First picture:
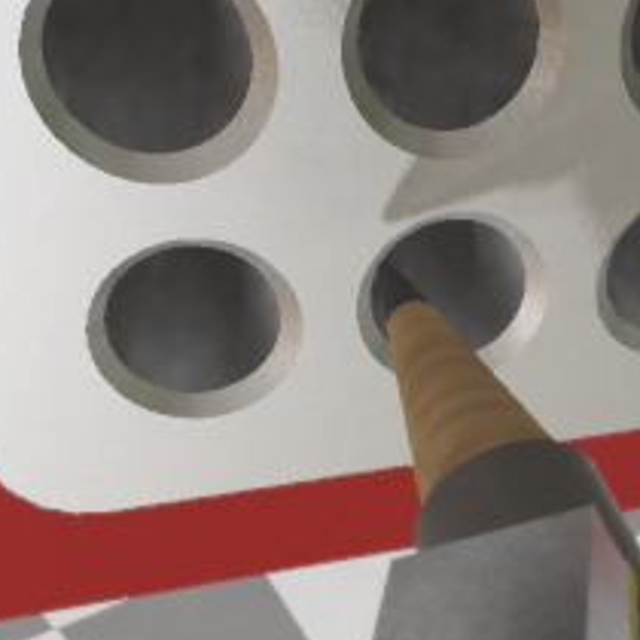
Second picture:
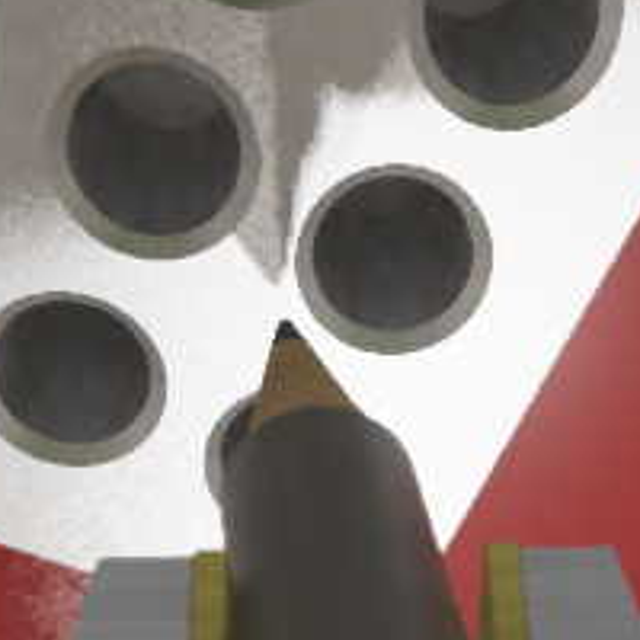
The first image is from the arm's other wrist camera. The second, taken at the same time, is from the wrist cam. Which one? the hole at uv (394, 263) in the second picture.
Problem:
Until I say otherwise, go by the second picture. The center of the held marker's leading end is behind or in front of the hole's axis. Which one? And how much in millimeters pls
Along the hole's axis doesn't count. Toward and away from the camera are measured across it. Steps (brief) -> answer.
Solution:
The second picture: leading end at (285, 326), hole at (394, 263)
The first picture: leading end at (385, 268), hole at (454, 302)
Let g be the gap along the axis, d the offset away from the second picture's camera, and s the offset to the right in the second picture
s ≈ -12.2 mm
In the second picture it looks 3.7 mm out along the axis: 0.39 g + 0.92 d + 0.09 s = 3.7
In the first picture it looks -5.7 mm out along the axis: 0.61 g + 0.13 d + 0.79 s = -5.7
Solving: g = 5.9 mm, d = 2.7 mm
Final answer: Behind, 2.7 mm
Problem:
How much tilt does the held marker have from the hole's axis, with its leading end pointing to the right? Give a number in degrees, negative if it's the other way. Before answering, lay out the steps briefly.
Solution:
Leading end at (285, 326)
50 mm back along its center line: (339, 594)
If it were straight, that would be at (301, 610)
The difference has a component of 39.6 px to the right
At about 13.18 px/mm, that's 39.6 / 13.18 = 3.0 mm
Its tail end leans asin(3.0 / 50) = 3° that way, so its leading end points to the left
Final answer: -3
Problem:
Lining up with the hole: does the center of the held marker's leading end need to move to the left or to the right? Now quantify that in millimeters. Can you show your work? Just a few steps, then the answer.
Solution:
Leading end at (285, 326), hole at (394, 263)
Gap along the axis ≈ 5.9 mm
Pushed straight in, it lands at (283, 302)
Its miss has a component of 115.1 px to the left
Scale that way ≈ 9.41 px/mm
Offset = 115.1 / 9.41 = 12.2 mm
Final answer: Right, 12.2 mm
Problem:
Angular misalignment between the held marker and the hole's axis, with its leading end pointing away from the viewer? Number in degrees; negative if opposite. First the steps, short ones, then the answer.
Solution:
If it were straight, the held marker would be seen about 25° from end-on
It's seen about 24° from end-on
Its tail end leans 25 - 24 = 1° toward the viewer, so its leading end points away from the viewer
Final answer: 1
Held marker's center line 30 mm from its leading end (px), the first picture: (488, 474)
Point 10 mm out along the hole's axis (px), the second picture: (403, 303)
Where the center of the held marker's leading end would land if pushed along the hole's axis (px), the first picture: (370, 234)
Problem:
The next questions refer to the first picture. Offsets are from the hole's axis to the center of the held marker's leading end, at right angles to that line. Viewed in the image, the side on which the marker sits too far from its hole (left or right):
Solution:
Left
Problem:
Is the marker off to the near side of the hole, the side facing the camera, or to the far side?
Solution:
near
